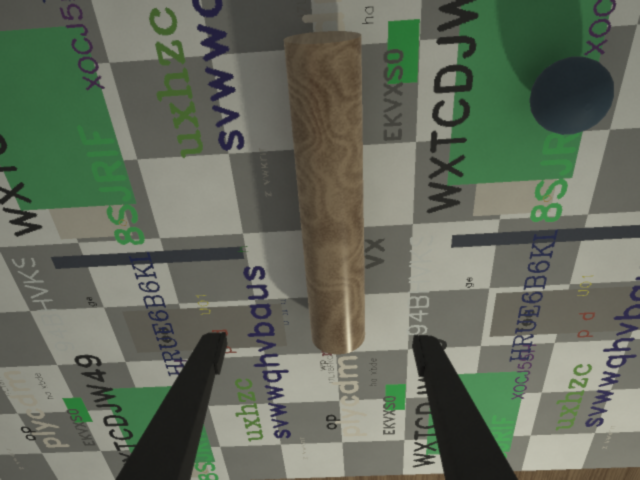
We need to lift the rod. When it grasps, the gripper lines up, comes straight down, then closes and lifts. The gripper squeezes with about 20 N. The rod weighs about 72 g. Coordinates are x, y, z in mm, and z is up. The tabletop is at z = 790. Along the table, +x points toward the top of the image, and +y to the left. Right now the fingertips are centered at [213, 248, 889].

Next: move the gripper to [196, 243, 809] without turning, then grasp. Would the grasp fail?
No.

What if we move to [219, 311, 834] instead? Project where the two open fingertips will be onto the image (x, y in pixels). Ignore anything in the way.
[103, 239] and [248, 241]

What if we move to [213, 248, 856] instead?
[241, 279] and [399, 281]

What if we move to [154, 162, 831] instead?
[426, 344] and [549, 345]

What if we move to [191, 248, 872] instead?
[241, 350] and [400, 352]

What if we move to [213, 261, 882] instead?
[194, 322] and [372, 324]

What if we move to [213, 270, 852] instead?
[189, 273] and [344, 275]

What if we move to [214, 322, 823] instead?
[90, 234] and [227, 235]
